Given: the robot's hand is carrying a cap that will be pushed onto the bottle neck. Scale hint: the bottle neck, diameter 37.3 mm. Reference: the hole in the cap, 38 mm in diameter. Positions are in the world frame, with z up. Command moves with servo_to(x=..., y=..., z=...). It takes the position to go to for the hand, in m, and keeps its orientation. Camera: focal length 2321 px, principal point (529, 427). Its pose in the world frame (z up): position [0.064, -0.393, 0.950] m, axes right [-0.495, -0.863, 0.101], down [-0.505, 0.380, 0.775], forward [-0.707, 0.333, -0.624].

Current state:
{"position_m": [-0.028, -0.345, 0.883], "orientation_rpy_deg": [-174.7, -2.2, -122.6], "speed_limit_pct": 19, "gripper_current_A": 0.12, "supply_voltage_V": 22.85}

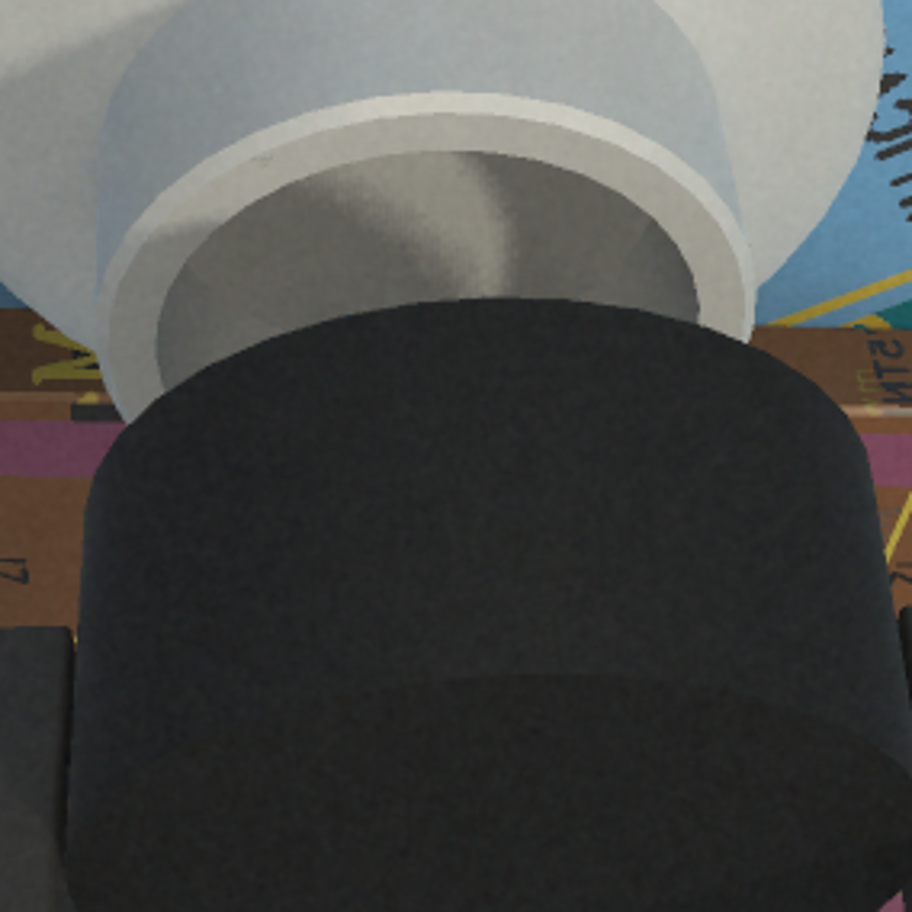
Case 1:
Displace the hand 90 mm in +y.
servo_to(x=-0.028, y=-0.255, z=0.883)
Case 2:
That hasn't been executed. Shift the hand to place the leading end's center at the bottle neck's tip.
servo_to(x=-0.024, y=-0.345, z=0.873)
